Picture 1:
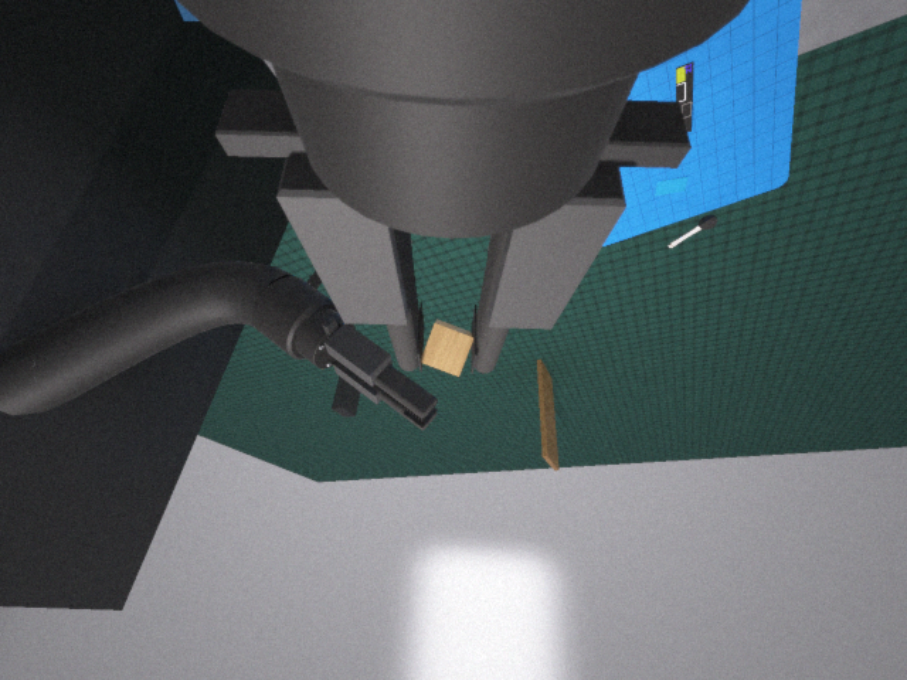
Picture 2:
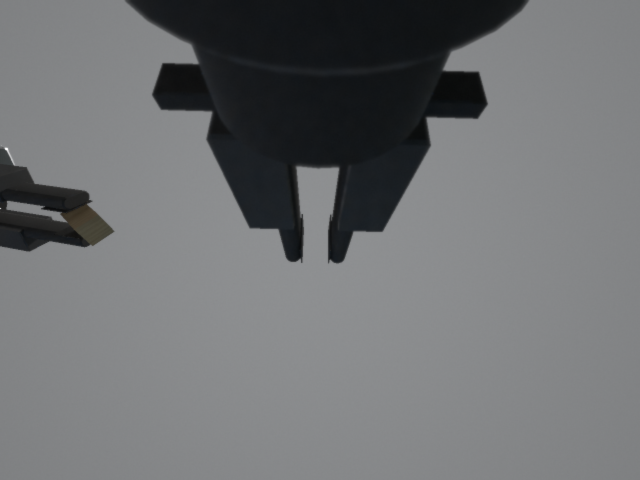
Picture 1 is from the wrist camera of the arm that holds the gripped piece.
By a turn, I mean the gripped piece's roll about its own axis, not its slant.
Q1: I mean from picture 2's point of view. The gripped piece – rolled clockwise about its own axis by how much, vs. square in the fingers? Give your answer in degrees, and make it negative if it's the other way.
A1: -19

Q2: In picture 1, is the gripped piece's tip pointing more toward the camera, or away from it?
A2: Away
